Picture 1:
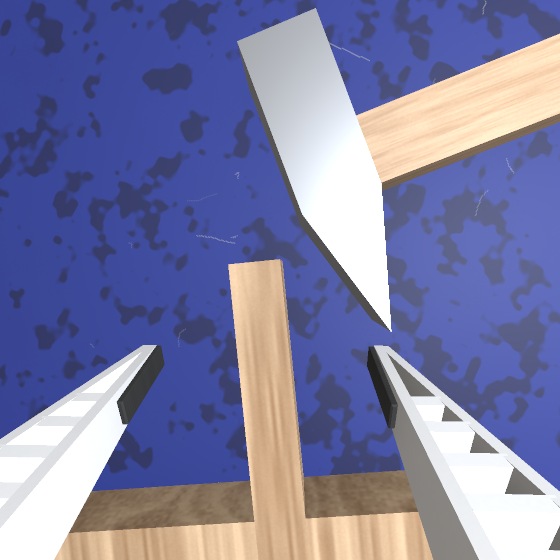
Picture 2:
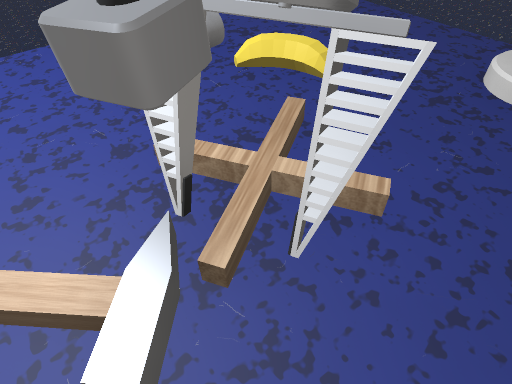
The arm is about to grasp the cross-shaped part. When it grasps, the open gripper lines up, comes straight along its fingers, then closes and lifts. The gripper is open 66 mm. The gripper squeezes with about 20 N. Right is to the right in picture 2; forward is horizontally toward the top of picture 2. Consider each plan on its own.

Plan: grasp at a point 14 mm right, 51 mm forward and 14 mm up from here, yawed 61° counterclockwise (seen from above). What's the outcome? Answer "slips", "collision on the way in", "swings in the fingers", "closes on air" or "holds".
closes on air

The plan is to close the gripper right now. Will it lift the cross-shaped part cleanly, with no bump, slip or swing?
Yes

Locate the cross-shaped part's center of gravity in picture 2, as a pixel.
[264, 171]

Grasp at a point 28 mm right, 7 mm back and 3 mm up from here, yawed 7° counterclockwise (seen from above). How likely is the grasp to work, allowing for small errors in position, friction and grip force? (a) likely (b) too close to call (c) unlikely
c

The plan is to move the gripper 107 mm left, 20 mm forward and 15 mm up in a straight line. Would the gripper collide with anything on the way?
Yes.

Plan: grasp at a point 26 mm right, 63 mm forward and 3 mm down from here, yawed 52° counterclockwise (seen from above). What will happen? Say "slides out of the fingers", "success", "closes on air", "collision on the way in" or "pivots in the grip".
collision on the way in

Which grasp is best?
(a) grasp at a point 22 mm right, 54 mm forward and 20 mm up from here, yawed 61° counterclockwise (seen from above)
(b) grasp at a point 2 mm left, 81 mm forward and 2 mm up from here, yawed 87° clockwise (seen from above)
(b)
